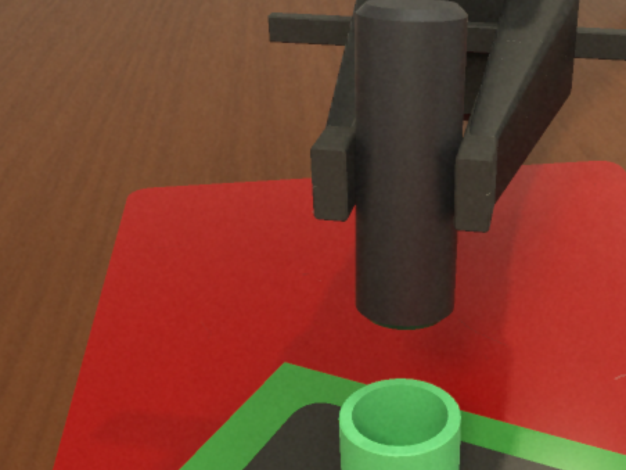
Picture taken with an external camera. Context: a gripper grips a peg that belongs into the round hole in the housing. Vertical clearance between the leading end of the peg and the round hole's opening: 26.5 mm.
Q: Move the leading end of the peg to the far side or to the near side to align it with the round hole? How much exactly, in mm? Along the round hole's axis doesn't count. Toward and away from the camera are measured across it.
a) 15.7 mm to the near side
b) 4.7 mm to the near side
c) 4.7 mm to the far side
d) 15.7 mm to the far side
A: b

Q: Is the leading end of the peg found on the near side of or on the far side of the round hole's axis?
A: far side

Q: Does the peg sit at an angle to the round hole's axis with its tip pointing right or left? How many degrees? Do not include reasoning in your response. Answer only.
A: 1.3° left

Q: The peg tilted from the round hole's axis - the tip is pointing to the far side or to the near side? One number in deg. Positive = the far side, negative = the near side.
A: -5.8

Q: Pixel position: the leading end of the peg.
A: (404, 311)

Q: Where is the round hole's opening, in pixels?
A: (400, 414)

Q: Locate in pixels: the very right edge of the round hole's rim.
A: (448, 413)

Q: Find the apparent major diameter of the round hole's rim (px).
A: 97

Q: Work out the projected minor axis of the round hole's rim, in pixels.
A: 61

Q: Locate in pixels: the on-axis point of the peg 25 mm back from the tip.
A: (407, 210)

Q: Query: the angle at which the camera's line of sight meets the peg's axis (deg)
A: 63.7

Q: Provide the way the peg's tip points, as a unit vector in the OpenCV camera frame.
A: [-0.03, 0.92, 0.38]

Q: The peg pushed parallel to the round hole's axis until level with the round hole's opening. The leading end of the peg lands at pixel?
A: (405, 402)
